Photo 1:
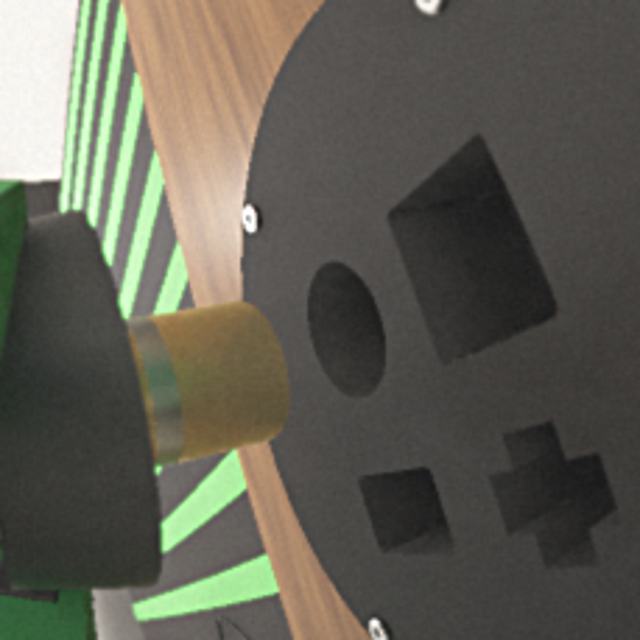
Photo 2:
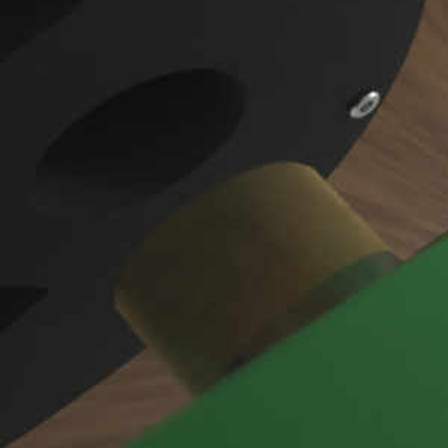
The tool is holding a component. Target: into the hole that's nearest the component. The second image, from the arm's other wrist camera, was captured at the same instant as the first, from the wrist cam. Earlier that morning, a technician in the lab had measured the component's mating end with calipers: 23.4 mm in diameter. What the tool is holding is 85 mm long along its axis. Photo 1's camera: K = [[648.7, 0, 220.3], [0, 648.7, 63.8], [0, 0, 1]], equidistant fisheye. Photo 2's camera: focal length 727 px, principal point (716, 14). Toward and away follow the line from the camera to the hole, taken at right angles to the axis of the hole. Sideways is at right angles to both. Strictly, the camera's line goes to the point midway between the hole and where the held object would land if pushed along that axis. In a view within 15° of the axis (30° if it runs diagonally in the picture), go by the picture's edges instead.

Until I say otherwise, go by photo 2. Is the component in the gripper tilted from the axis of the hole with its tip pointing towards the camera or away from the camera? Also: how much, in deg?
1 degree towards
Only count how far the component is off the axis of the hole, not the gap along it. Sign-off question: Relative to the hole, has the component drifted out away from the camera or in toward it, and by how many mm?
In toward the camera, 2.7 mm
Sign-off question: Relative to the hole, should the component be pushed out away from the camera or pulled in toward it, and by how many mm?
Out away from the camera, 2.7 mm
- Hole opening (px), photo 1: (343, 330)
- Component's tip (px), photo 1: (256, 369)
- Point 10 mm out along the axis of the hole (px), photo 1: (292, 344)
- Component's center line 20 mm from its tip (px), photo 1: (134, 393)
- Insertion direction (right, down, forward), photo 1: [0.92, -0.04, 0.38]
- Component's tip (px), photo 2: (221, 232)
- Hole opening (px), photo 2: (149, 142)
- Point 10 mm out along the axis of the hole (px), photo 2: (197, 194)
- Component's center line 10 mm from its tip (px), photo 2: (273, 290)
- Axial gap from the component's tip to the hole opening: 17.4 mm
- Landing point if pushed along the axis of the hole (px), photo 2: (134, 138)
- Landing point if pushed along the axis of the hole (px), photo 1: (348, 345)
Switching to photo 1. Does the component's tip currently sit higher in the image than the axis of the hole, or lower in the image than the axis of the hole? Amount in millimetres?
2.8 mm lower
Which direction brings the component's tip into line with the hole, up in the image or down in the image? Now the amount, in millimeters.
2.8 mm up
